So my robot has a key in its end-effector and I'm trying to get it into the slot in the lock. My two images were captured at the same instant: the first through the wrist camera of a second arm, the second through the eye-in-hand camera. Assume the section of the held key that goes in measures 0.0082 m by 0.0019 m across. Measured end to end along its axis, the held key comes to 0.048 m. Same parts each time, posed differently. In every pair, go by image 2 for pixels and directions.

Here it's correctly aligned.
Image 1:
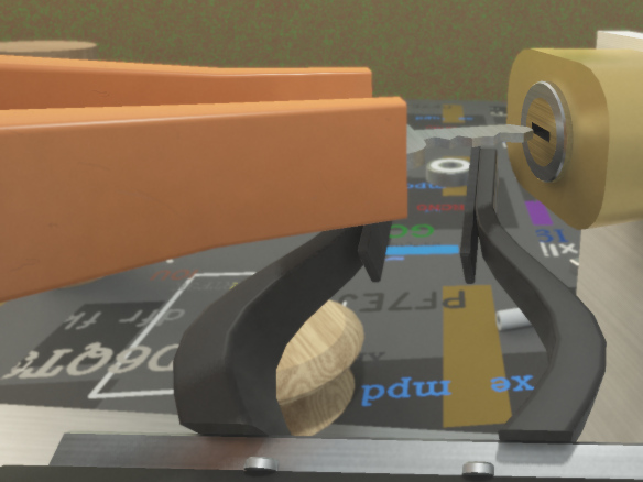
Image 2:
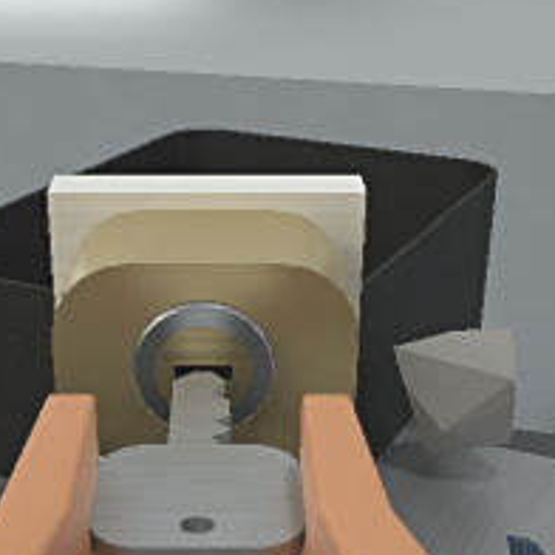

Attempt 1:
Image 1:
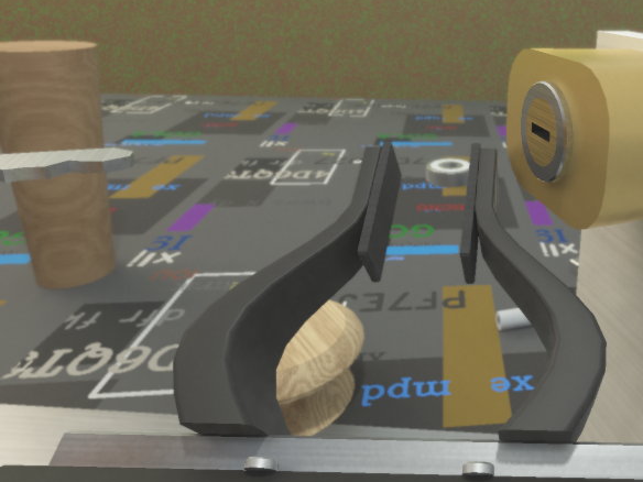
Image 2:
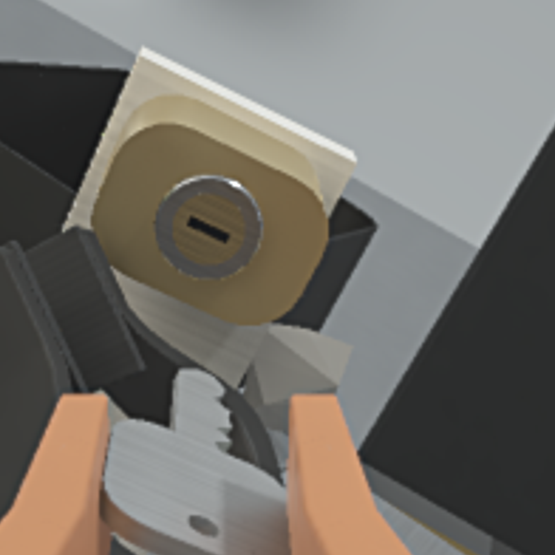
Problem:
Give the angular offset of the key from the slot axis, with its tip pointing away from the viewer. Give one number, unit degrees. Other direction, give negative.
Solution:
0

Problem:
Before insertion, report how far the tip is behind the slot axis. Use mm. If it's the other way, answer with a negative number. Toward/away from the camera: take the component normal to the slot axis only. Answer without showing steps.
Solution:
-0.1
